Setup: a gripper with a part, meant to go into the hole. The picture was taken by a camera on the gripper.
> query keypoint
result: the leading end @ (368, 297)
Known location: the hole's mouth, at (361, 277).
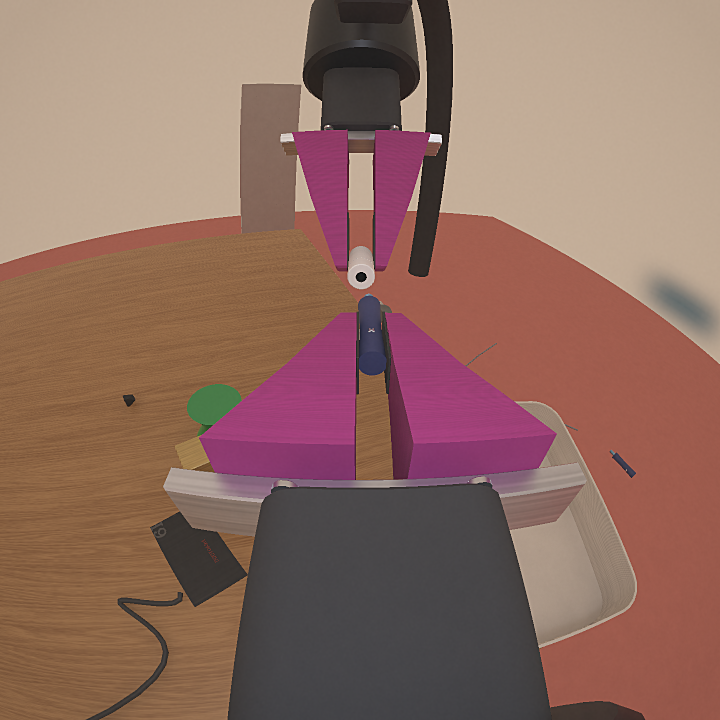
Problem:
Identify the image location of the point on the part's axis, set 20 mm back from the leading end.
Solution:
(369, 319)
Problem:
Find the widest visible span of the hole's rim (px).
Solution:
10
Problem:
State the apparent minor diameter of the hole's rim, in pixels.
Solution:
9
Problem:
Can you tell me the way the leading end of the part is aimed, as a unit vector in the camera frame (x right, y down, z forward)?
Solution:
[-0.01, -0.55, 0.83]
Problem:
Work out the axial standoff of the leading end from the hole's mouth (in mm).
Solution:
10.1
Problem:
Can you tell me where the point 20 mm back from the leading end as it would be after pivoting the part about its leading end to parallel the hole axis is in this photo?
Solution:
(369, 319)
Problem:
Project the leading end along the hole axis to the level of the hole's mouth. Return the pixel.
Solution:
(368, 288)
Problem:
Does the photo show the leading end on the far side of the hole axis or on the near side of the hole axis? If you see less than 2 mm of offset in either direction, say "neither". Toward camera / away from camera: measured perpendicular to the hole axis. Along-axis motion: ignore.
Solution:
Far side
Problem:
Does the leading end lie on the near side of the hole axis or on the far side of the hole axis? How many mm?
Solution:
5.7 mm to the far side
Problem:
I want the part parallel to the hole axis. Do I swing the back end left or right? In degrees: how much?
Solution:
0°
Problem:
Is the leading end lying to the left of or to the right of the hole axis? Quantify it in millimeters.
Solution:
2.9 mm right
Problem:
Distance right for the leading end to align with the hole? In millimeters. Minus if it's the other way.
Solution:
-2.9
